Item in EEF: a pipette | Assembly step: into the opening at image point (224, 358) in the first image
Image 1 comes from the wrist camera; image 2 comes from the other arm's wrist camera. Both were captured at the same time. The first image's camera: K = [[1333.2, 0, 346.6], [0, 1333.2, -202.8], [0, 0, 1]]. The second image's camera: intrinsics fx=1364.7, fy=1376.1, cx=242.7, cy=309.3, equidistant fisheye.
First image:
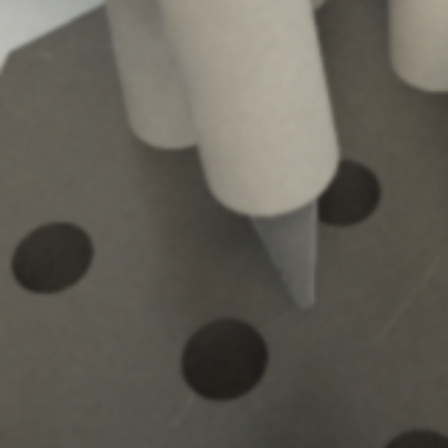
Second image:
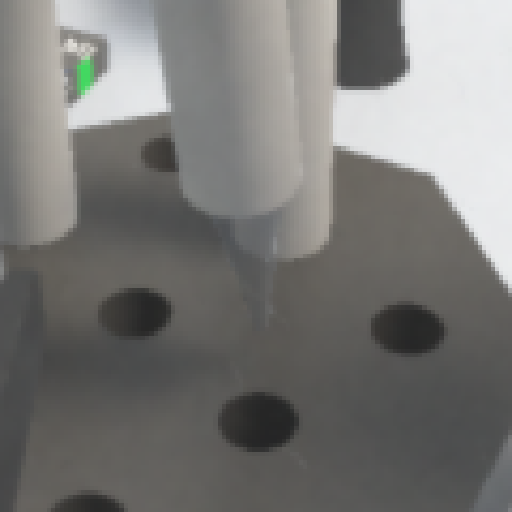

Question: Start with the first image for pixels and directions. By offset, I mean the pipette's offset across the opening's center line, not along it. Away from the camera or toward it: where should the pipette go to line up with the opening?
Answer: Toward it
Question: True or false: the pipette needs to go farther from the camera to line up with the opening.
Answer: False
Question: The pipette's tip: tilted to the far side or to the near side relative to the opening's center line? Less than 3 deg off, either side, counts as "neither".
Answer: Near side
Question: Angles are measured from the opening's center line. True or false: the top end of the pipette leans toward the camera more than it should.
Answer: False
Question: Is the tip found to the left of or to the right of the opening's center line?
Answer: Right
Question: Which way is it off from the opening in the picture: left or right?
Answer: Right
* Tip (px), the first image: (305, 302)
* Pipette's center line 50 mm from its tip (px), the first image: (244, 40)
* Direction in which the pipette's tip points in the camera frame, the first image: [0.12, 0.81, 0.57]
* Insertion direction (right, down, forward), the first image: [0.03, 0.78, 0.62]
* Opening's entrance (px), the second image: (258, 421)
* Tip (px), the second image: (261, 325)
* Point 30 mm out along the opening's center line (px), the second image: (257, 265)
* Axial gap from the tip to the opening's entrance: 8.3 mm
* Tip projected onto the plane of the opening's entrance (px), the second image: (261, 364)
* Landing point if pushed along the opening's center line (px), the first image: (307, 334)
